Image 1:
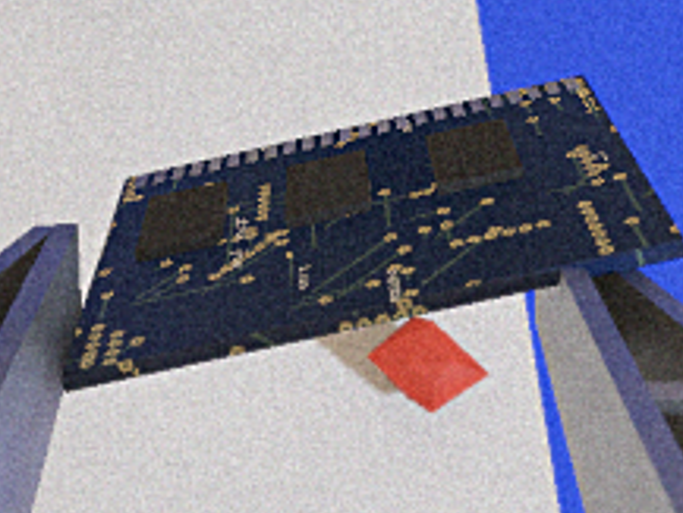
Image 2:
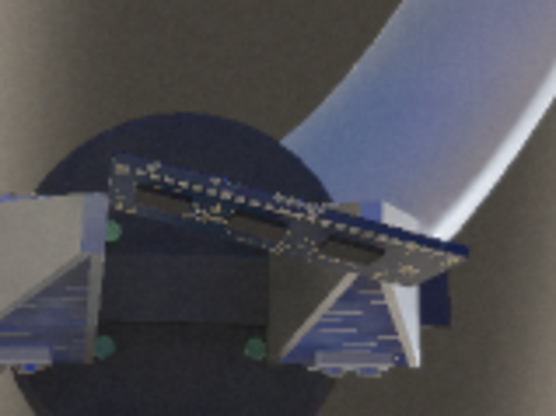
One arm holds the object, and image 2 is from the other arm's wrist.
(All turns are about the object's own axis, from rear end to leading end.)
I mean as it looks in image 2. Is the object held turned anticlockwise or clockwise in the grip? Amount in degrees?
13° clockwise
